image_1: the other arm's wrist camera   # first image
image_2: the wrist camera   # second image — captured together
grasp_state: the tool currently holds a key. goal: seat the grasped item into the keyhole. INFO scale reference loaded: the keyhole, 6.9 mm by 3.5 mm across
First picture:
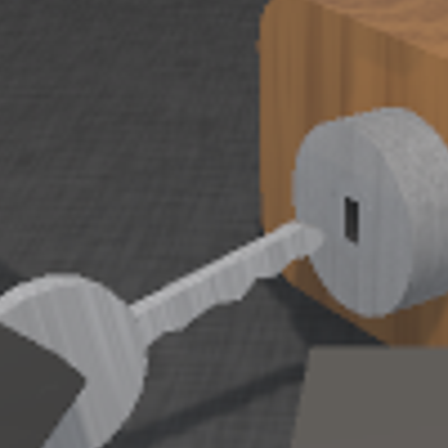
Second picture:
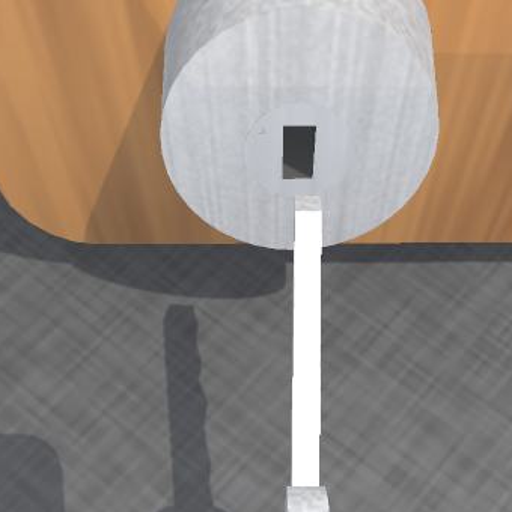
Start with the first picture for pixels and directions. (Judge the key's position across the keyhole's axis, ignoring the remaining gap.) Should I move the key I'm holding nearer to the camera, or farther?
I should move it farther.
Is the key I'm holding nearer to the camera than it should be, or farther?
It's nearer than it should be.
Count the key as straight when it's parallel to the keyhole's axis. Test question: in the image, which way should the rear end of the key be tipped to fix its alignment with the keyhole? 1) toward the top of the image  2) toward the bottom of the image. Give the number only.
1
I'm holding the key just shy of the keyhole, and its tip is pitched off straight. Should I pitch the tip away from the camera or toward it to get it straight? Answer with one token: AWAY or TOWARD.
AWAY
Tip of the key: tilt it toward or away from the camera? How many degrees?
Away, 7.0°
